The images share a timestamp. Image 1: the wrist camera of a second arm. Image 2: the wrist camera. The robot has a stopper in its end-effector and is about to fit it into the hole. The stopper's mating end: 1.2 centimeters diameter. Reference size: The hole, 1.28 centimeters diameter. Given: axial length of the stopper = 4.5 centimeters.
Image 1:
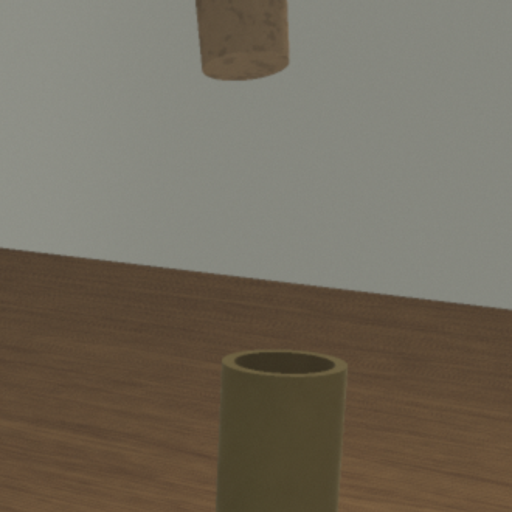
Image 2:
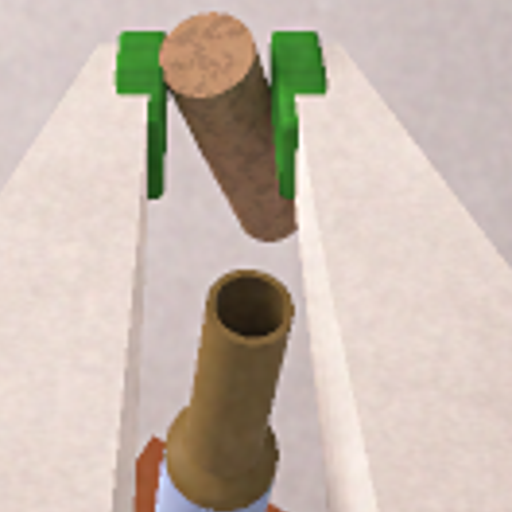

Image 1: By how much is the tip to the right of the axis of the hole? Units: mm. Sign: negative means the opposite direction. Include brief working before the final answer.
Tip at [245, 66], hole at [284, 362]
Gap along the axis ≈ 36.2 mm
Pushed straight in, it lands at [232, 356]
Its miss has a component of 52.0 px to the left
Scale that way ≈ 7.89 px/mm
Offset = 52.0 / 7.89 = 6.6 mm
=> -6.6

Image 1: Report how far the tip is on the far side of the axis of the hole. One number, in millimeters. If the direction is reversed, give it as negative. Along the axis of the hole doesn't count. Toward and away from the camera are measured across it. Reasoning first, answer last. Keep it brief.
Image 1: tip at [245, 66], hole at [284, 362]
Image 2: tip at [271, 210], hole at [250, 306]
Let g be the gap along the axis, d the offset away from image 1's camera, and s the offset to the right in image 1
s ≈ -6.6 mm
In image 1 it looks 35.9 mm out along the axis: 0.98 g + 0.21 d = 35.9
In image 2 it looks 0.3 mm across the axis (right is positive): -0.91 d - 0.41 s = 0.3
Solving: g = 36.1 mm, d = 2.6 mm
=> 2.6

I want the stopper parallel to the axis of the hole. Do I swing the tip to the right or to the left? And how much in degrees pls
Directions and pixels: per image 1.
Left, 7°

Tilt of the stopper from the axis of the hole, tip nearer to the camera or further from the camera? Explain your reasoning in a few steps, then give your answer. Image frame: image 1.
If it were straight, the stopper would be seen about 88° from end-on
It's seen about 109° from end-on
Its upper end leans 109 - 88 = 21° further from the camera, so its tip points nearer to the camera
=> Nearer
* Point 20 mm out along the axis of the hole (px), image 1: [293, 203]
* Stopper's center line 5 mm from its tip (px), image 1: [243, 26]
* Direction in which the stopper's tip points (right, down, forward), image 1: [0.06, 0.99, -0.08]
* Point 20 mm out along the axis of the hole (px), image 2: [264, 237]
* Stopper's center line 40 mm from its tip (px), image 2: [214, 74]
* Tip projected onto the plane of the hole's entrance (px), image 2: [245, 340]

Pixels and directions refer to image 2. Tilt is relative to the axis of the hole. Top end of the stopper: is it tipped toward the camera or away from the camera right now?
toward

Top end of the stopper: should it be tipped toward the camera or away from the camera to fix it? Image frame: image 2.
away
